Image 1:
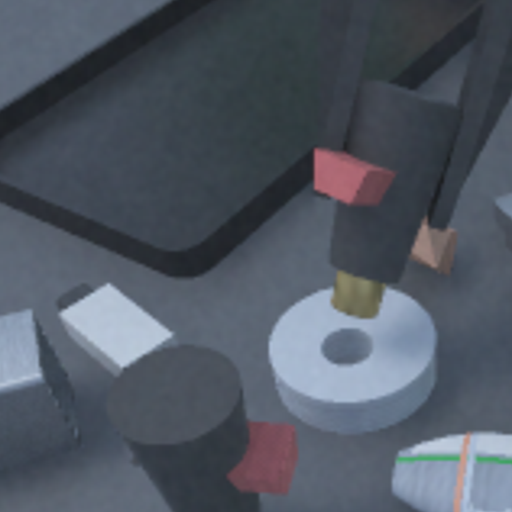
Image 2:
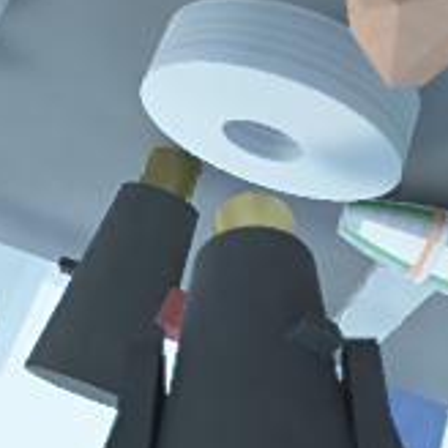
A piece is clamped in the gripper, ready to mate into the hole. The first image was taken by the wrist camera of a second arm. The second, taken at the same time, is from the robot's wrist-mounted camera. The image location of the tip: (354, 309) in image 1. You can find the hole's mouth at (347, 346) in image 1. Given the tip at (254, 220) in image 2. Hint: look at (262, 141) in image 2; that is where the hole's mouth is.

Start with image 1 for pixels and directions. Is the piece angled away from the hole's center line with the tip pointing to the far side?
no

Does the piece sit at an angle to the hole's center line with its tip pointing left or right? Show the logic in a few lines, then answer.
Tip at (354, 309)
50 mm back along its center line: (404, 117)
If it were straight, that would be at (332, 141)
The difference has a component of 78.2 px right
At about 4.25 px/mm, that's 78.2 / 4.25 = 18.4 mm
Its back end leans asin(18.4 / 50) = 22° that way, so its tip points left
=> left
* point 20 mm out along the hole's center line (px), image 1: (339, 292)
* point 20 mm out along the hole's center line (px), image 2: (225, 245)
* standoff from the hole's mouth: 14.1 mm
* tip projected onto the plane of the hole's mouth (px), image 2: (279, 147)
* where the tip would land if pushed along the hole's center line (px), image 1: (358, 347)

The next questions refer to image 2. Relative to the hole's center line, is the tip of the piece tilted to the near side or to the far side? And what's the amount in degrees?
29 degrees to the far side

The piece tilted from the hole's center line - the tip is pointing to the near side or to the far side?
far side

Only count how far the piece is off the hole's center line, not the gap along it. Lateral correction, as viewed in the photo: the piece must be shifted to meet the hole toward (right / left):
Left

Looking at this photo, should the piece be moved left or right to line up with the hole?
It should be moved left.
